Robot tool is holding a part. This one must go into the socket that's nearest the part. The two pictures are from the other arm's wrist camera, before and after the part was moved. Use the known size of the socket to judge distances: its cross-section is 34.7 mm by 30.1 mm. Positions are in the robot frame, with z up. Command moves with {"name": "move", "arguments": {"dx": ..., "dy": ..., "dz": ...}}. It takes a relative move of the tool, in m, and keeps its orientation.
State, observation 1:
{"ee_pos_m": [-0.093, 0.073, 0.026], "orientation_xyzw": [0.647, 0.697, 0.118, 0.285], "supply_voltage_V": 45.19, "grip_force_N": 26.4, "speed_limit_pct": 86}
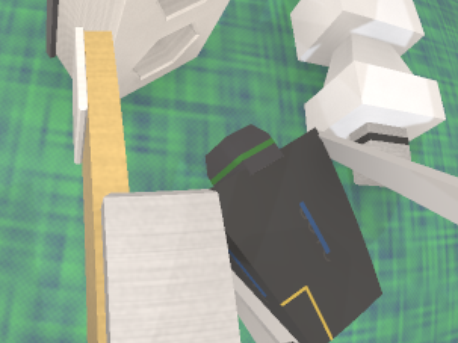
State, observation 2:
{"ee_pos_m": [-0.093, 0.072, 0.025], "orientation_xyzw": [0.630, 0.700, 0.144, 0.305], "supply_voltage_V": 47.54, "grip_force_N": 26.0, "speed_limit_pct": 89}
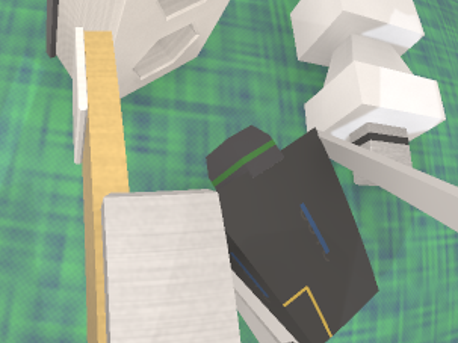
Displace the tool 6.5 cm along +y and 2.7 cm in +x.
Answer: {"name": "move", "arguments": {"dx": 0.027, "dy": 0.065, "dz": 0.000}}
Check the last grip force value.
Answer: 26.0 N
